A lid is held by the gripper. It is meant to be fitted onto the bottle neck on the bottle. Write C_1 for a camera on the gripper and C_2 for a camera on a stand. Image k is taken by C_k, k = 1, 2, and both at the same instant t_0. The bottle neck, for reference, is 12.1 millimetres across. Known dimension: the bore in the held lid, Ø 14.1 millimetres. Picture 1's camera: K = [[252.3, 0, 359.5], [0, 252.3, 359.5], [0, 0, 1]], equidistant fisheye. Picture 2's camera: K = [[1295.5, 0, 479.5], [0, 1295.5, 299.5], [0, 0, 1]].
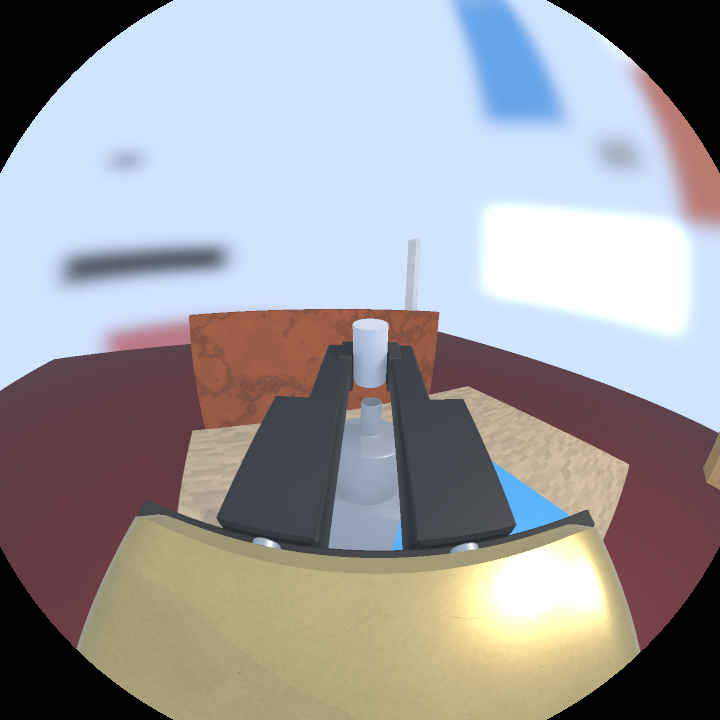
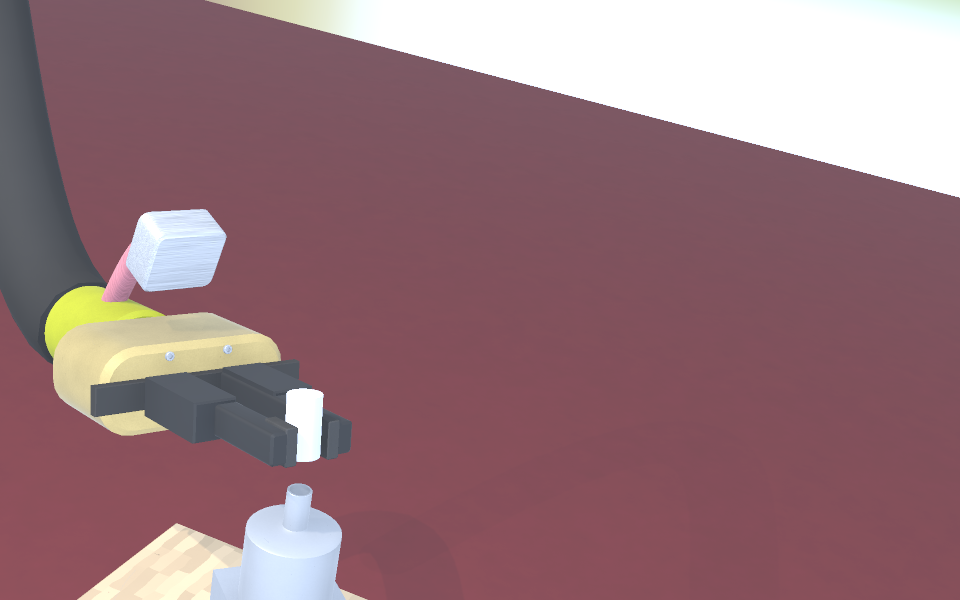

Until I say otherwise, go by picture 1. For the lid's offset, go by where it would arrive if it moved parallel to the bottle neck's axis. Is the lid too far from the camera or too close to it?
Too close to the camera, by 5.0 mm.
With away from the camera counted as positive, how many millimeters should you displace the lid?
5.0 mm
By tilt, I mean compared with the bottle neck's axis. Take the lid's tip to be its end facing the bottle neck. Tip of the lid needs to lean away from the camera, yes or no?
No
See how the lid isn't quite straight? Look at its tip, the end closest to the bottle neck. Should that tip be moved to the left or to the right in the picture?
Left
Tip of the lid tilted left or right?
Right
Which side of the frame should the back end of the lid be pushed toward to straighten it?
Right
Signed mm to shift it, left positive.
-2.0 mm
